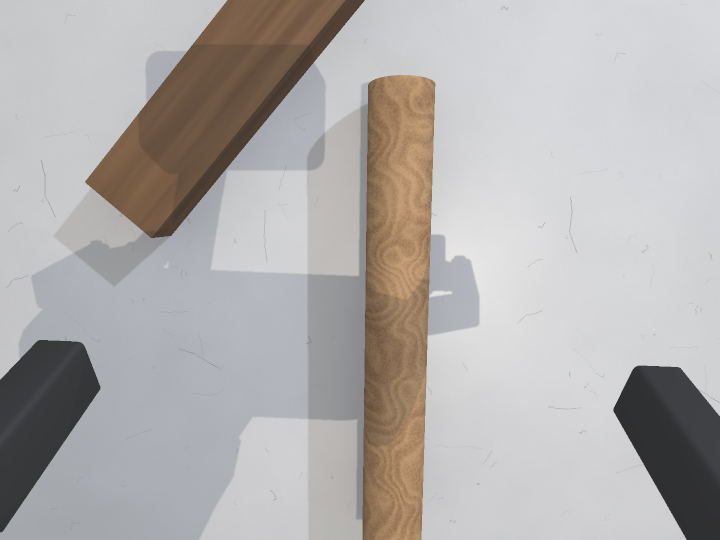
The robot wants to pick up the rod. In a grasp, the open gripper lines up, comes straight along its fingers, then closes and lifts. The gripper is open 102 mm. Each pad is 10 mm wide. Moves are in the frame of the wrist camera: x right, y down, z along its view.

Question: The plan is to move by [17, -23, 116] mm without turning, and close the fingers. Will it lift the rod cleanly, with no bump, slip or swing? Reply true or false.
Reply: true
